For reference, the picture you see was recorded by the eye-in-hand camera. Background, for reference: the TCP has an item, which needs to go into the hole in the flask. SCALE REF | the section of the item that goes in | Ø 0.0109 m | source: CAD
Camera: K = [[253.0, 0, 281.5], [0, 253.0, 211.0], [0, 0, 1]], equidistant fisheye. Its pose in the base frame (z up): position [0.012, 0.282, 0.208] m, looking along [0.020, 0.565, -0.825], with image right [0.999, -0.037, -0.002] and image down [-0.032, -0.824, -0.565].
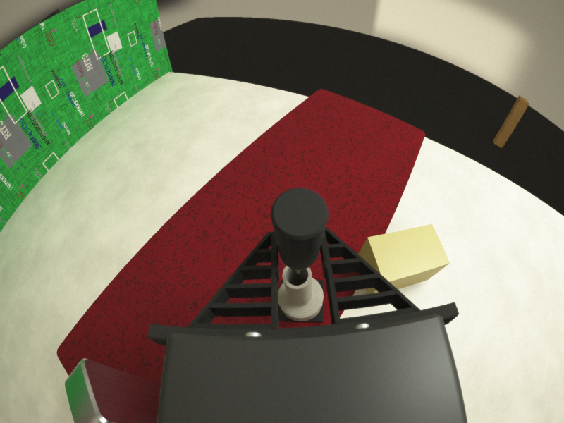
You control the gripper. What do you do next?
Tilt the item's tail end 9° away from the camera, pivoting on its tip. Then guide it straight in.
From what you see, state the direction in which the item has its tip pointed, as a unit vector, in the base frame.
[0.06, 0.15, -0.99]
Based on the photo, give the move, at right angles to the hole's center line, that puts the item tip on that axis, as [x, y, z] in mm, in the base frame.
[-1.0, -0.9, -0.1]
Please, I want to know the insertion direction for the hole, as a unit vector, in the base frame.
[0.11, -0.01, -0.99]
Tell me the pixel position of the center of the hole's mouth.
[297, 274]
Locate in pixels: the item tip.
[298, 272]
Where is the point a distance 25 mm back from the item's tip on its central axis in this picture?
[298, 263]
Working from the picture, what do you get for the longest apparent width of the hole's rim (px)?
23
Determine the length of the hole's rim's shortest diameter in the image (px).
21
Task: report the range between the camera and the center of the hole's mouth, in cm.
17.5 cm
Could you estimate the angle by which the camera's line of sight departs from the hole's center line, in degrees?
21
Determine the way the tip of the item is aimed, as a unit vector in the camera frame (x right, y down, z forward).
[0.06, 0.43, 0.90]
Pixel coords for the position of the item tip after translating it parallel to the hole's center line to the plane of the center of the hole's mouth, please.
[298, 273]
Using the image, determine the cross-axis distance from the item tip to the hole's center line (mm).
1.4
